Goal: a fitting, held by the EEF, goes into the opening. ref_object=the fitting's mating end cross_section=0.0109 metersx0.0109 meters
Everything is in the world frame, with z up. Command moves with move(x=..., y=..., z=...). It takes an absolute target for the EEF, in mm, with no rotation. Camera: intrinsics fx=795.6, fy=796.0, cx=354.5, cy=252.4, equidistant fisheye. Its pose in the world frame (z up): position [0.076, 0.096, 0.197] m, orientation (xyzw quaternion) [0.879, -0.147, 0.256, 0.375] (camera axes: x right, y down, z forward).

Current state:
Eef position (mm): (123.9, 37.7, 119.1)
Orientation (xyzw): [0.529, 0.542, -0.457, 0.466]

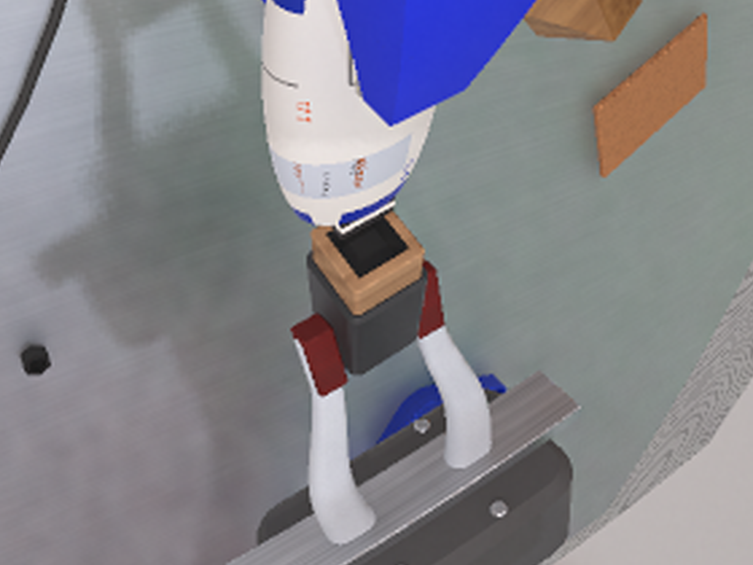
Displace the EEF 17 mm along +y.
move(x=123.9, y=54.7, z=119.1)

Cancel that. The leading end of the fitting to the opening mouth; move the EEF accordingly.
move(x=127.9, y=28.1, z=118.1)
